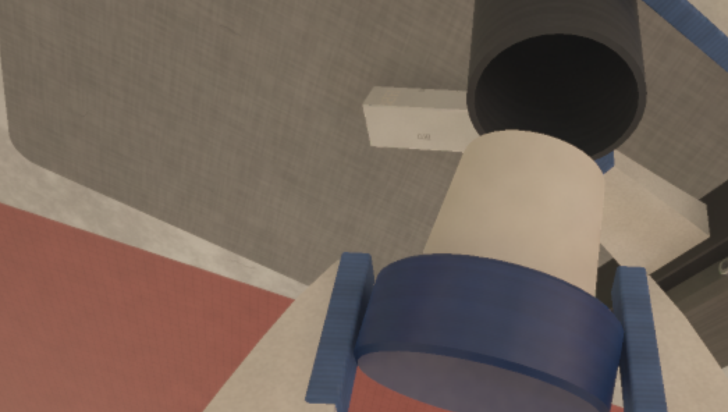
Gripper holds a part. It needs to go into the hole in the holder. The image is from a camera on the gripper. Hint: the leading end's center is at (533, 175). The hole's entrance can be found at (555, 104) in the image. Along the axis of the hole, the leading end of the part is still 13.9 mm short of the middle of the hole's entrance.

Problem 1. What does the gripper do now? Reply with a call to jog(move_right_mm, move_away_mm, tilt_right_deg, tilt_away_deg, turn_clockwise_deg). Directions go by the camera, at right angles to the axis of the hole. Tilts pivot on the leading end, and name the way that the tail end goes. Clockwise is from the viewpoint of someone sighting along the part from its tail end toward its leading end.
jog(4.2, -4.0, 12, -11, 0)
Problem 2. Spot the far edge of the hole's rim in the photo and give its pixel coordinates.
(554, 163)
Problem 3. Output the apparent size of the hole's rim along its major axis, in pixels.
164 px
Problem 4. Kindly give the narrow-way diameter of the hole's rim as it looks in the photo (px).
129 px
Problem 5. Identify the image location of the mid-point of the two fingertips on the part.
(494, 272)
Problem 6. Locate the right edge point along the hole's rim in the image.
(638, 103)
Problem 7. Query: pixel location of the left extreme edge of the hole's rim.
(474, 105)
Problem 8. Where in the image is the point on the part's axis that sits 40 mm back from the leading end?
(482, 383)
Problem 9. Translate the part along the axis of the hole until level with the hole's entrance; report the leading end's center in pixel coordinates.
(533, 121)
